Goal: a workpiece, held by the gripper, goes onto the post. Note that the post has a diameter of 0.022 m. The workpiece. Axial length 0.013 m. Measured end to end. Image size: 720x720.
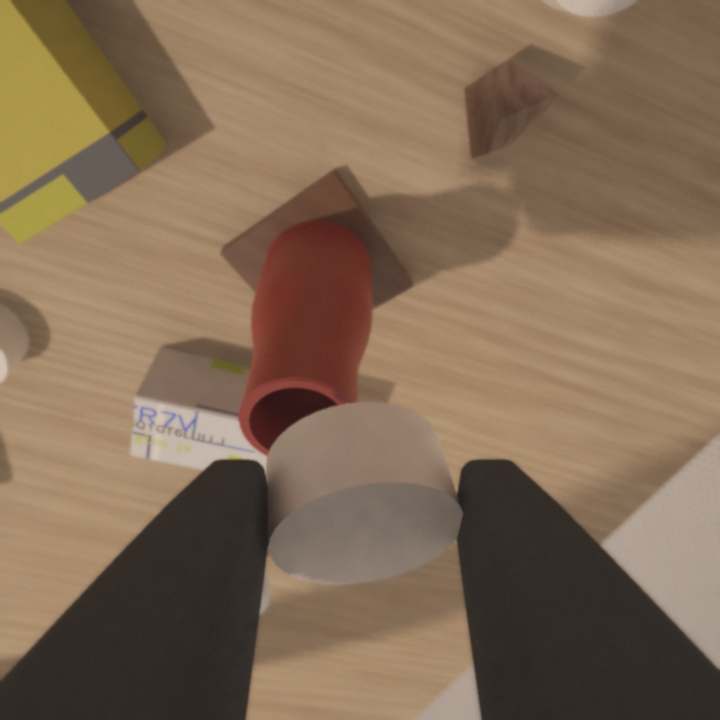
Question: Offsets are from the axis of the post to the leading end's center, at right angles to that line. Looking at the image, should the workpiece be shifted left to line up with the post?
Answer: Yes

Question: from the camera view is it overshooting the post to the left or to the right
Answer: to the right

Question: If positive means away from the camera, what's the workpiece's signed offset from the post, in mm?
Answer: -8.8 mm

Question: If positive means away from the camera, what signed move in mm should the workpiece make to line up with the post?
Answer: +8.8 mm

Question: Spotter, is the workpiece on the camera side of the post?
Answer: Yes

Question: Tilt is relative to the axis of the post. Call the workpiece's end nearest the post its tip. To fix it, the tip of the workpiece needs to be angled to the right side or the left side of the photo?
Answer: It needs to be angled to the right side.

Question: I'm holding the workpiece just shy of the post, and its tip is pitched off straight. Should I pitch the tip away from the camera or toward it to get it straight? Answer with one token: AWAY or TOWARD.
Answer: AWAY

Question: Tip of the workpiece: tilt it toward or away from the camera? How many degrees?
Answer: Away, 6°

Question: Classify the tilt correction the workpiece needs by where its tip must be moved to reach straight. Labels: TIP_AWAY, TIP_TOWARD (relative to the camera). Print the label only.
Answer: TIP_AWAY
